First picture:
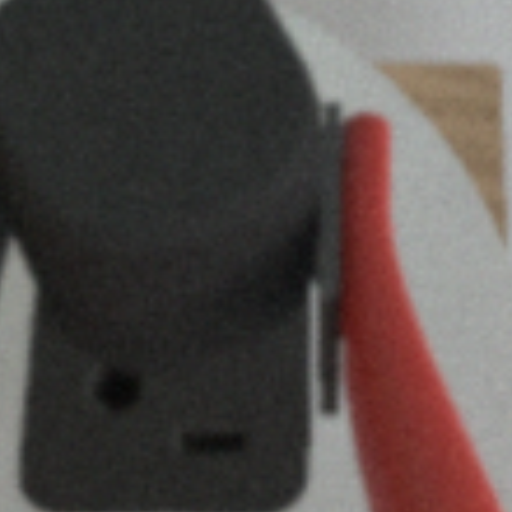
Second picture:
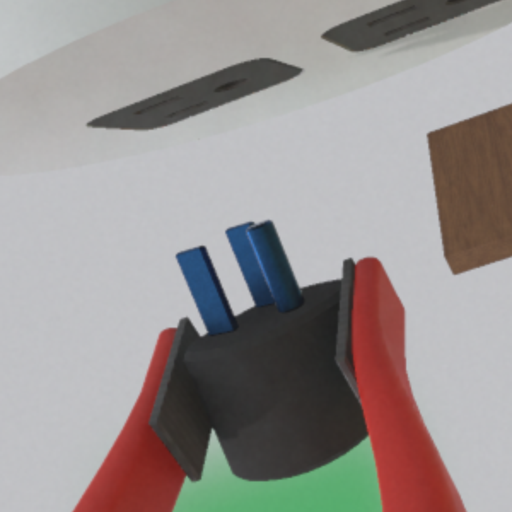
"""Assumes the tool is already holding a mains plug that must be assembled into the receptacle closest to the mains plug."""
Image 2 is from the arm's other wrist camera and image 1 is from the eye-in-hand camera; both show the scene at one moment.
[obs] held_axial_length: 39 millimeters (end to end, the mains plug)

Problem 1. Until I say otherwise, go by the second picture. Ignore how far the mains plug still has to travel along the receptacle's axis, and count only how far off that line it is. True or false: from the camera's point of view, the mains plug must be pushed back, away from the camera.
False

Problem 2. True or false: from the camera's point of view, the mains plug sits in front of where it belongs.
False

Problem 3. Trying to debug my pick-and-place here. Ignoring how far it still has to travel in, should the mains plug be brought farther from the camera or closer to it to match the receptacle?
Closer

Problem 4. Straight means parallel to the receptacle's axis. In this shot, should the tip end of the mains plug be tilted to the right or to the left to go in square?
It should be tilted to the right.

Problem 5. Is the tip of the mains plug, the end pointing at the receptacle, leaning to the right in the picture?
No

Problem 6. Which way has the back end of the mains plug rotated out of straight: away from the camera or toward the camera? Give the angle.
Away from the camera, 7°

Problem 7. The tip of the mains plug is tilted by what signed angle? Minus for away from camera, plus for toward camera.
+7°

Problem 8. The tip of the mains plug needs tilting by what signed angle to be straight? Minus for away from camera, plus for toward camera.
-7°

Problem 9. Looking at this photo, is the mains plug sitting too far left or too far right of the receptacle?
It's sitting too far left.
